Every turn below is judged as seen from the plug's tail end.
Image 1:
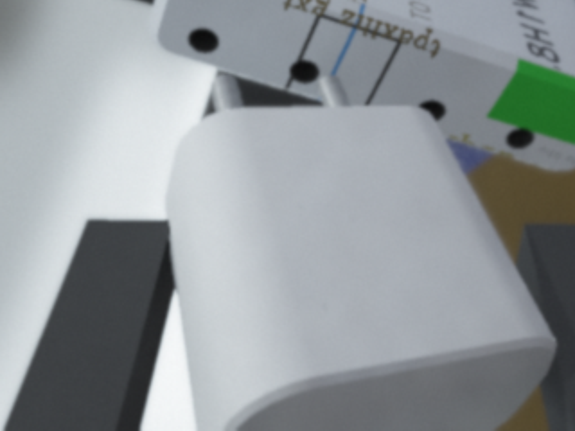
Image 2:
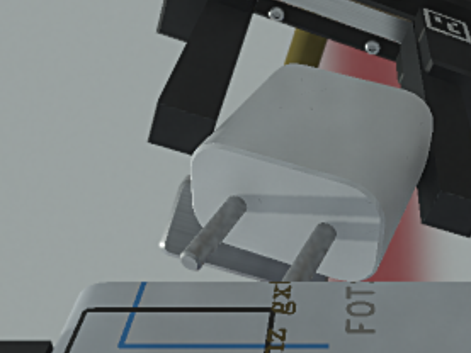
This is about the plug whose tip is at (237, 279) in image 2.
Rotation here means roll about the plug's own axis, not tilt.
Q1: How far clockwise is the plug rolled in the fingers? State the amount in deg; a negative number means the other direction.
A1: 17
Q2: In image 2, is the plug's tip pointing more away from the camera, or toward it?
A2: Toward
